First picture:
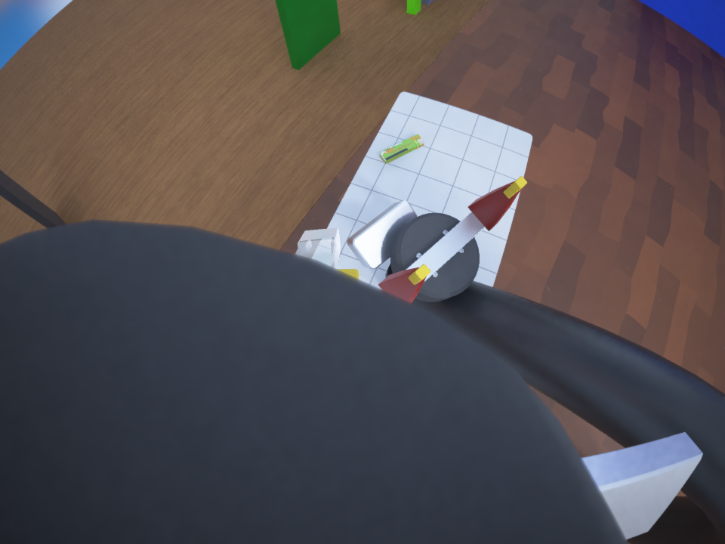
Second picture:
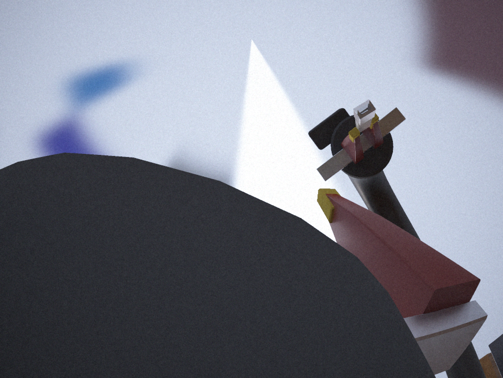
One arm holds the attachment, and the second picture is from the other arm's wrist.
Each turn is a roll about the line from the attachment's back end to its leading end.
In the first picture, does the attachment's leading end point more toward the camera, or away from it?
away
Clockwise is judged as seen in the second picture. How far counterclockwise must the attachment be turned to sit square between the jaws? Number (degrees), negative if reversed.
5.9
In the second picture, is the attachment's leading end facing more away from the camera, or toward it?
toward
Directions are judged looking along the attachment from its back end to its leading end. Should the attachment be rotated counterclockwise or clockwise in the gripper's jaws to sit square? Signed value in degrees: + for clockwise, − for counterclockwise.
5.9
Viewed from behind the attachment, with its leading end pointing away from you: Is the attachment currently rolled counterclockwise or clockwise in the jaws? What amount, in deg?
5.9° counterclockwise
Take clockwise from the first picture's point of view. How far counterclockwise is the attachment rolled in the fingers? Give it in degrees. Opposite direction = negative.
5.9
